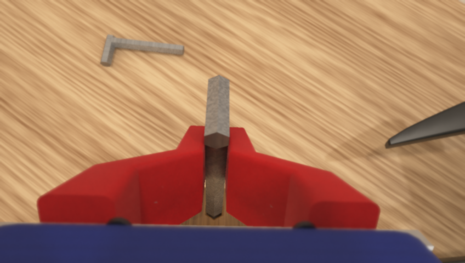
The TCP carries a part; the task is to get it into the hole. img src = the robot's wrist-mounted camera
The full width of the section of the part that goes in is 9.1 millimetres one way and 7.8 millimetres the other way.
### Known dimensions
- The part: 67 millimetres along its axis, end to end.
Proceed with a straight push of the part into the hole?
No. Shift the part 0.0050 m away from the viewer. Then slide it straight in.
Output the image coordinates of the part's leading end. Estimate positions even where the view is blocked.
(214, 208)
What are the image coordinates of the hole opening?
(214, 210)
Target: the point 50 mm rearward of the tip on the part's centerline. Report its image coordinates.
(216, 151)
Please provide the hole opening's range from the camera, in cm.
16.5 cm
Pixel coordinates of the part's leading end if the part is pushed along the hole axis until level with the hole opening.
(213, 219)
